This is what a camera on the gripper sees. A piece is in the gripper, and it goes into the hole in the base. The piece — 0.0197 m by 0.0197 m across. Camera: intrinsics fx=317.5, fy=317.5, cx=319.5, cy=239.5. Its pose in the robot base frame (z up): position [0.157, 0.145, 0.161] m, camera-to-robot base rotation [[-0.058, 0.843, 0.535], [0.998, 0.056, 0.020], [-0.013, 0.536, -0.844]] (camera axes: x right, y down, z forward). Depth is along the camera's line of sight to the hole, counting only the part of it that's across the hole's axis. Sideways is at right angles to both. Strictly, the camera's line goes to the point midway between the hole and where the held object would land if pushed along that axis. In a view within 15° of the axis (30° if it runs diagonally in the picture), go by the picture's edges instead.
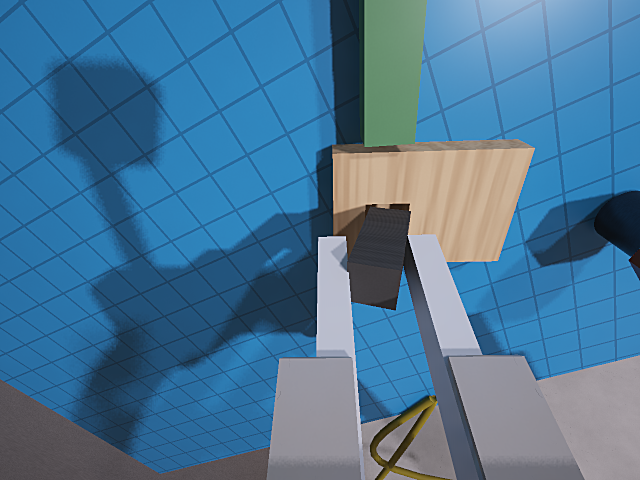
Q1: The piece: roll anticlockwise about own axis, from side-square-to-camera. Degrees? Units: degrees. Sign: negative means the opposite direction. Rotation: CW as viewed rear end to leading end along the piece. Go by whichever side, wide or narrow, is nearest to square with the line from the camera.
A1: 9
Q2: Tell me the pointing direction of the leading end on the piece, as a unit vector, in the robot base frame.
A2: [-0.02, 0.29, -0.96]
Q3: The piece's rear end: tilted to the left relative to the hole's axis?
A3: yes
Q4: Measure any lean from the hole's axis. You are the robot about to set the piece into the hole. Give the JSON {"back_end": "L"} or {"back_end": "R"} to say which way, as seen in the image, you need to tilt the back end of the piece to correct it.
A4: {"back_end": "R"}
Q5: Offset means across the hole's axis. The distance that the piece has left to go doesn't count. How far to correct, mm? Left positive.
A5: 0.8 mm
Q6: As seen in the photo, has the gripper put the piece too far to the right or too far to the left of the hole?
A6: It has put it too far to the right.
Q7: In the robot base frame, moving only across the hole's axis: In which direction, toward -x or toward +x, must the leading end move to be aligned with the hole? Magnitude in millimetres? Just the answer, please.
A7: +x, 1.9 mm
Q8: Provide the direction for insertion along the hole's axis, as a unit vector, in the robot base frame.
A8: [0.00, 0.00, -1.00]
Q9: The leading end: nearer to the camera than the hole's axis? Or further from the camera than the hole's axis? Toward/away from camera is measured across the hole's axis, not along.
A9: nearer
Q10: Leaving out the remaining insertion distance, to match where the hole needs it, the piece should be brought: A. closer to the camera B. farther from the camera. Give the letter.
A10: B
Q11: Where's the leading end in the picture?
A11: [388, 226]
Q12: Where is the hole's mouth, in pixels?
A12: [386, 223]
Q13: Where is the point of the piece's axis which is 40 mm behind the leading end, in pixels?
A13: [375, 274]
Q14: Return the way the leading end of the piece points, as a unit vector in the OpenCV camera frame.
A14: [0.31, -0.51, 0.80]
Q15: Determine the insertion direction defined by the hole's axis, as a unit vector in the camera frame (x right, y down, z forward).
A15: [0.01, -0.54, 0.84]
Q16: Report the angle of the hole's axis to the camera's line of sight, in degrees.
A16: 31°
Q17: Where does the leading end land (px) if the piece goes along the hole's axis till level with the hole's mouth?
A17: [386, 219]
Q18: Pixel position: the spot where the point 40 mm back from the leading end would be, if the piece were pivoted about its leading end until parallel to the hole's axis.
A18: [405, 276]
